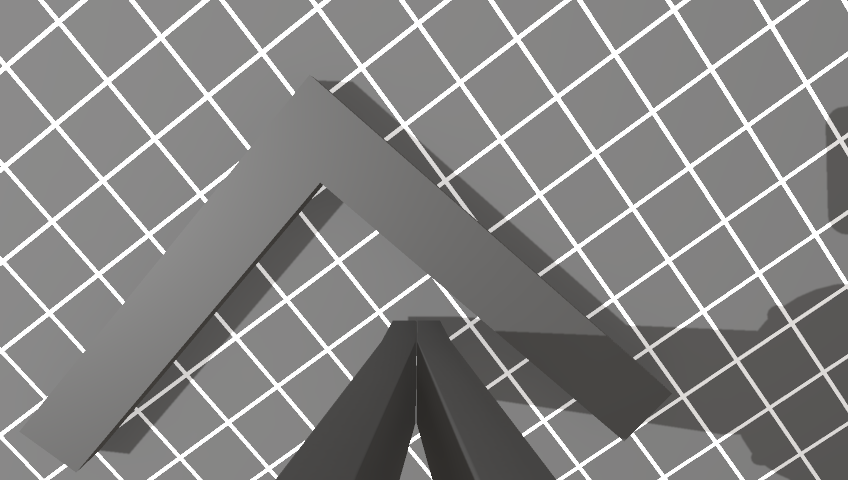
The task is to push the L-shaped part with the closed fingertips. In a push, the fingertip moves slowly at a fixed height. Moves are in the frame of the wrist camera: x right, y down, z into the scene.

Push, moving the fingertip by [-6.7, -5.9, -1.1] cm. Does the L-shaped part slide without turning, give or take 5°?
Yes.

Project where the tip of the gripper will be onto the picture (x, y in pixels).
[151, 135]
